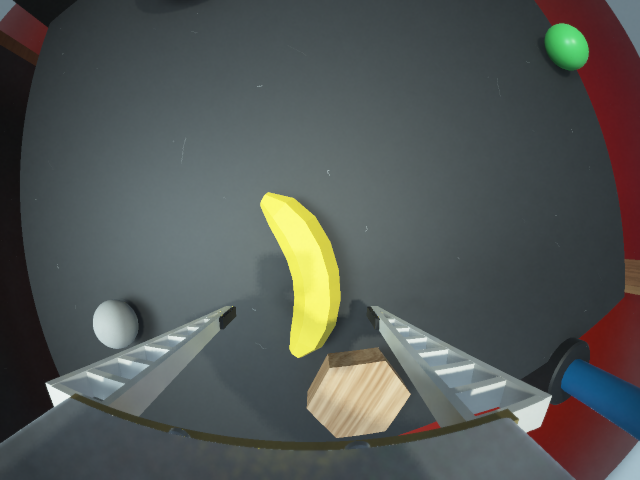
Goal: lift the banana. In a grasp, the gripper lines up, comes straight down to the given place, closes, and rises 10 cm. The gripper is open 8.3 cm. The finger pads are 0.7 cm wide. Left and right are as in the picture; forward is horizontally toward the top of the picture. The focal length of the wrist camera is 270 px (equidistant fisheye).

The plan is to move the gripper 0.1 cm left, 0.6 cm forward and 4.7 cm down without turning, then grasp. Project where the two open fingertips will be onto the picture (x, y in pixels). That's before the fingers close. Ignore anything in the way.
(251, 287) and (355, 287)

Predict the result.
It's held firmly, and lifts cleanly.

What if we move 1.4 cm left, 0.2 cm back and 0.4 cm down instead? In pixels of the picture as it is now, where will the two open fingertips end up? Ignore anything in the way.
(218, 311) and (344, 313)

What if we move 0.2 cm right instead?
(239, 311) and (370, 311)

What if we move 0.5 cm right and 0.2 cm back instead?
(243, 314) and (374, 314)

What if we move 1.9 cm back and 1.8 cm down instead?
(244, 329) and (361, 329)

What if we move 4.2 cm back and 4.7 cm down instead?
(255, 343) and (354, 343)
